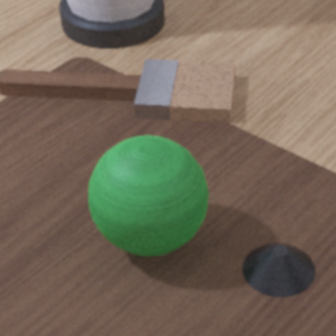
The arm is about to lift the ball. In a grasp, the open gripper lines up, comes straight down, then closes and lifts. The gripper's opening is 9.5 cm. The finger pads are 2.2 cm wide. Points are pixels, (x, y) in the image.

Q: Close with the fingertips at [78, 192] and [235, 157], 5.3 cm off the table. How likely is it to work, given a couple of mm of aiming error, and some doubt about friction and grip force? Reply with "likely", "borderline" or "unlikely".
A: borderline
